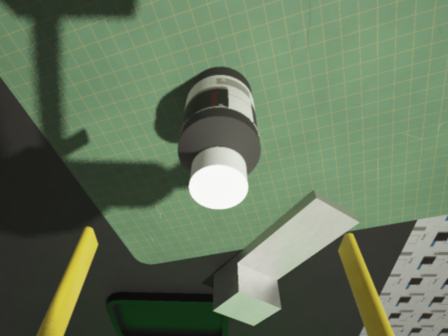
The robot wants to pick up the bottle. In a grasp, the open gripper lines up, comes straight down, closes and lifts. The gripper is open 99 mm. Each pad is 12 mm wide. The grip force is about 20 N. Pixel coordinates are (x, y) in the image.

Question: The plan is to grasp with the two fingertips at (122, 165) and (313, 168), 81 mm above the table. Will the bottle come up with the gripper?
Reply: Yes.
